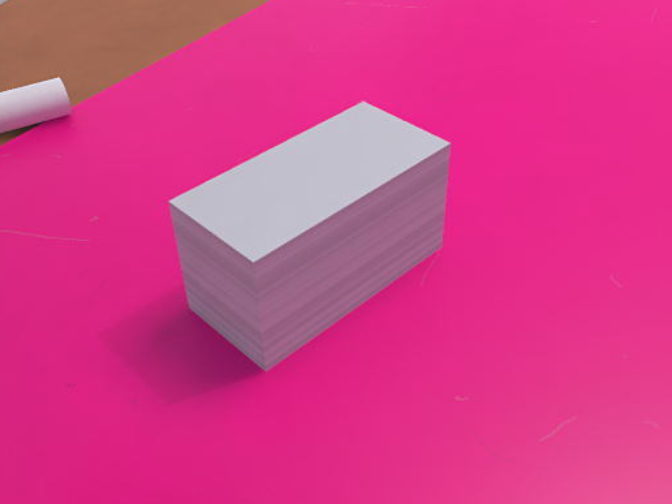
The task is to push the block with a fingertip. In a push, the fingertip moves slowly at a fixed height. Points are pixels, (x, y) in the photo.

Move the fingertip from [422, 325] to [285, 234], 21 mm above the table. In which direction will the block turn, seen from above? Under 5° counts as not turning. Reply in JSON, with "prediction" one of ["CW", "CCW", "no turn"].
{"prediction": "CW"}
